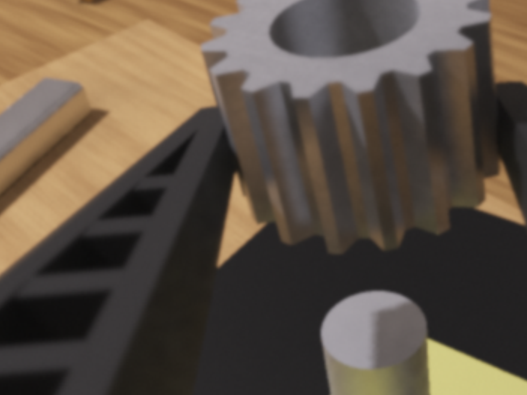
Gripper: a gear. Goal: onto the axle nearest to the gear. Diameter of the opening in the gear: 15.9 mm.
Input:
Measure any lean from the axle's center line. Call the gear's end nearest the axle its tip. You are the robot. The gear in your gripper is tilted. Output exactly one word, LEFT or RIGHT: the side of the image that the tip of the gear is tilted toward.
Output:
RIGHT
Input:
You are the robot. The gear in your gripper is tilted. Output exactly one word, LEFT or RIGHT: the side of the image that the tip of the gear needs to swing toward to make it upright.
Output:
LEFT
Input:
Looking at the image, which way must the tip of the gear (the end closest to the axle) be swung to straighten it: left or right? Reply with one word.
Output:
left
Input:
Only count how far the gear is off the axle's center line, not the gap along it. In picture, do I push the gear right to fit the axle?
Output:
No
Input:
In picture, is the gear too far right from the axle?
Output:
Yes
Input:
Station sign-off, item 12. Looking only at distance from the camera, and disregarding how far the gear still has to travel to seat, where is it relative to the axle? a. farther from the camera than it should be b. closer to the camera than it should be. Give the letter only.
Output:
a
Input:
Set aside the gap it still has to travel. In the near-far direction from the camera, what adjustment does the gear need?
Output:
Move it nearer the camera.
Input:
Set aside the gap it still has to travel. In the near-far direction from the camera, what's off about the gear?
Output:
It's too far from the camera.
